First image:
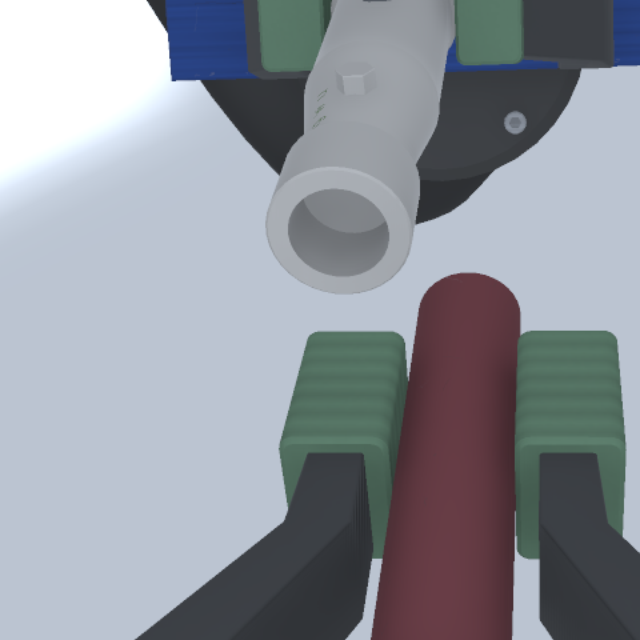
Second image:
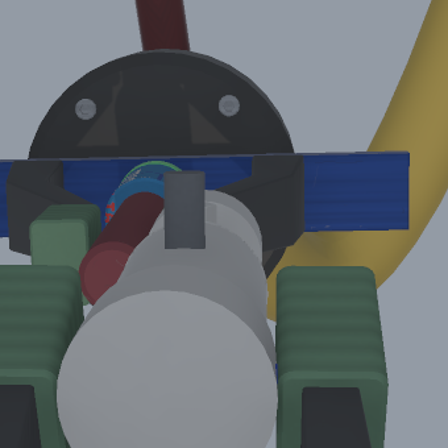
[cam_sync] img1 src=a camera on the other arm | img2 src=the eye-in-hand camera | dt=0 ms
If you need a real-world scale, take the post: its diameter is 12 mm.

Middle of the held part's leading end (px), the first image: x=338, y=233
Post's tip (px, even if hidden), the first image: x=470, y=310
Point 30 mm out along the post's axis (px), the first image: x=480, y=190
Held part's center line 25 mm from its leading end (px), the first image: x=362, y=140
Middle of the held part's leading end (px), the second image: x=206, y=245
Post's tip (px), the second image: x=113, y=278
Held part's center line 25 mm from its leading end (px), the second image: x=198, y=276
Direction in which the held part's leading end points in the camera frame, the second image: [0.05, -0.19, 0.98]
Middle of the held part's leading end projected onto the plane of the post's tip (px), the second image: x=208, y=237
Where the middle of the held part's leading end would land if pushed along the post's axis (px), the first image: x=330, y=263

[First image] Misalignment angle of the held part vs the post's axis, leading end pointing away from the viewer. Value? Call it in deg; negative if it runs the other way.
0.6

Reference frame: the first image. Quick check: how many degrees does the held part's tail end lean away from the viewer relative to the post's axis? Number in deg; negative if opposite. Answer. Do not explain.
-0.6

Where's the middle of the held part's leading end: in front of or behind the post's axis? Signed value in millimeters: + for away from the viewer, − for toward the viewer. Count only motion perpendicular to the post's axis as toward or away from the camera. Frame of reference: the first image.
-3
